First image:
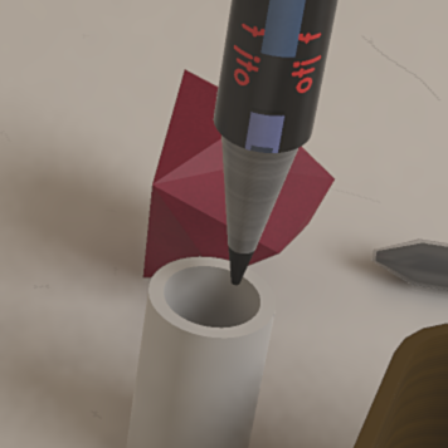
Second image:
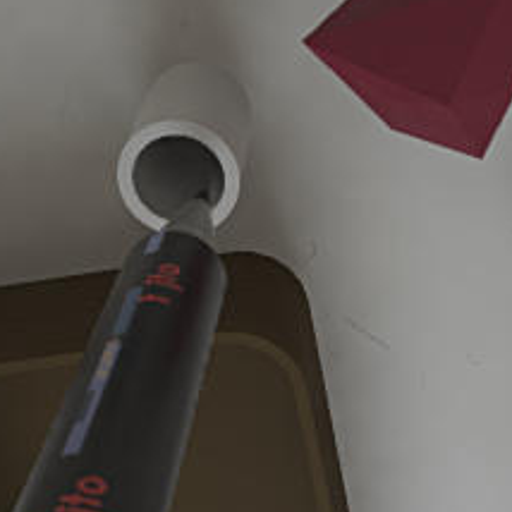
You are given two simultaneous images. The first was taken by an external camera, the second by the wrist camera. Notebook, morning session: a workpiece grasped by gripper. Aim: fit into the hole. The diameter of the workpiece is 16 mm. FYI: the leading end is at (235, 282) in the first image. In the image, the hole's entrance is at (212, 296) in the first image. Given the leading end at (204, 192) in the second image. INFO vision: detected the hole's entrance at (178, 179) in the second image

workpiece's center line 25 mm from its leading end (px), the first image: (255, 168)
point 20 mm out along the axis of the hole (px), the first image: (227, 203)
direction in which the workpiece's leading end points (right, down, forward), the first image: [-0.04, 0.79, 0.61]
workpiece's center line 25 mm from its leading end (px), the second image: (183, 252)
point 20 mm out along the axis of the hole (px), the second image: (164, 223)
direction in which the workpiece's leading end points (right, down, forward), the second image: [0.04, -0.52, 0.86]
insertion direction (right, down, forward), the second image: [0.00, -0.51, 0.86]
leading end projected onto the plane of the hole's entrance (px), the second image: (204, 189)
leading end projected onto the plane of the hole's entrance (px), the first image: (234, 287)

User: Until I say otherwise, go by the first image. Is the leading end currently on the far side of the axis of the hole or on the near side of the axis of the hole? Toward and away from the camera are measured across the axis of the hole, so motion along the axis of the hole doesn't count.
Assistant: far side

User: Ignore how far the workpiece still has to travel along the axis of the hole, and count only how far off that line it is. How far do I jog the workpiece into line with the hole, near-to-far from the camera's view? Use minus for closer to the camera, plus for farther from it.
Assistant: -3.5 mm

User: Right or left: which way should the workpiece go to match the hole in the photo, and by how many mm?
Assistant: Left, 3.6 mm

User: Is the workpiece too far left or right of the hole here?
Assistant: right

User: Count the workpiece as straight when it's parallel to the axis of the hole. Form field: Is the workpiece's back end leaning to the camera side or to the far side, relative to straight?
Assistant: The back end leans 2° to the camera side.

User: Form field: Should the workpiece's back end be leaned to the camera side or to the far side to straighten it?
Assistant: The back end should be leaned 2° to the far side.

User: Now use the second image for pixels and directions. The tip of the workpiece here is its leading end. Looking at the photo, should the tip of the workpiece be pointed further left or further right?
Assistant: It should be pointed further left.

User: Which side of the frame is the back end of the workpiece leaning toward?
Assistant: Left

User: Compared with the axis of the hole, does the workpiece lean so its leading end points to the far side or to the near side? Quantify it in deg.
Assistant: 1° to the near side
